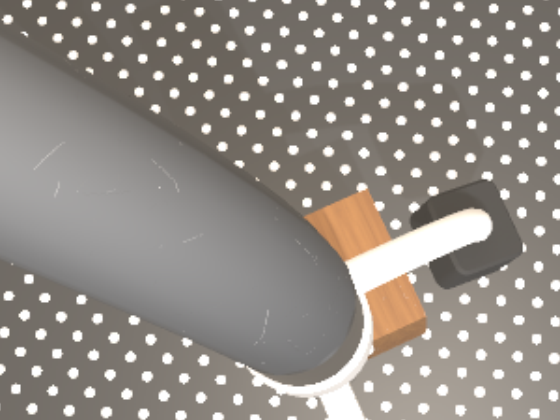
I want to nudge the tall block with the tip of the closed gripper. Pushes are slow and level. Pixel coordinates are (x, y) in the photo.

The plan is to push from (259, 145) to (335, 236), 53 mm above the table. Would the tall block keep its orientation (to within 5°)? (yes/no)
yes
